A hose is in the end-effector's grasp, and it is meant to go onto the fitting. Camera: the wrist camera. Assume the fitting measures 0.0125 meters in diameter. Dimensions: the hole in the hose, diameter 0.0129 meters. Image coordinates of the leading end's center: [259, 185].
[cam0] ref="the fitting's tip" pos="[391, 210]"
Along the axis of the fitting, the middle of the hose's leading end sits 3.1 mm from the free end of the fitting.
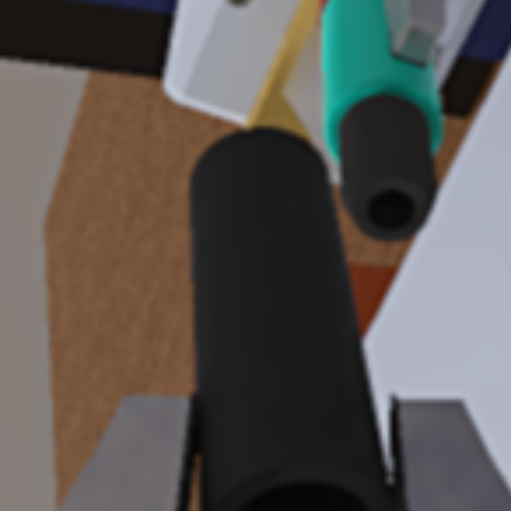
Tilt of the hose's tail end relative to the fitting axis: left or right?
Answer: right

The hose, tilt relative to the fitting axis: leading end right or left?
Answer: left

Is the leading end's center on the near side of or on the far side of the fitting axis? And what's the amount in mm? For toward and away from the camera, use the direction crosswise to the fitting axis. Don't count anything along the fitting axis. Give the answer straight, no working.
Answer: 6 mm to the near side

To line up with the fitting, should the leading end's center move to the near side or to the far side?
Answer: far side

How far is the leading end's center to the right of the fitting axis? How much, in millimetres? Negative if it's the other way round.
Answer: -16

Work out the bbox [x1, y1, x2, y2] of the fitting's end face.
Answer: [351, 177, 430, 242]

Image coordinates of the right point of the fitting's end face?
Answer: [430, 209]

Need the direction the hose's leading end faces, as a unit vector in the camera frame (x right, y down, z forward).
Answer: [-0.10, -0.44, 0.89]

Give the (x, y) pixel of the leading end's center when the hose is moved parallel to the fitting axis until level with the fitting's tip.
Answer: [260, 170]
